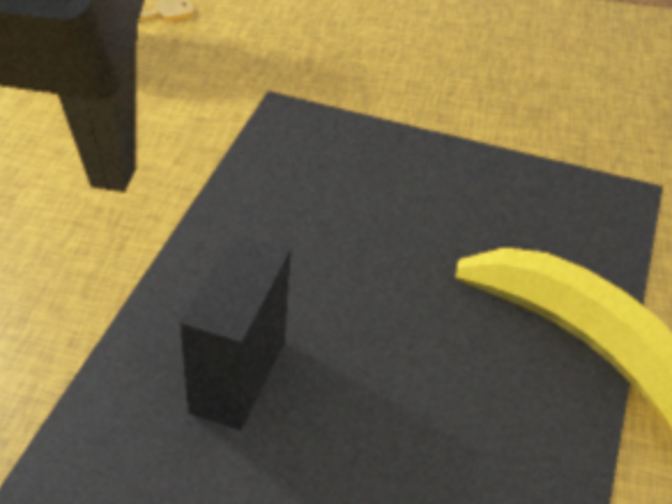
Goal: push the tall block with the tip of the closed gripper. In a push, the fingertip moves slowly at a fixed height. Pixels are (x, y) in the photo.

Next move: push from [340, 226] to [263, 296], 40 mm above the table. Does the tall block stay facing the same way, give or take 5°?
Yes
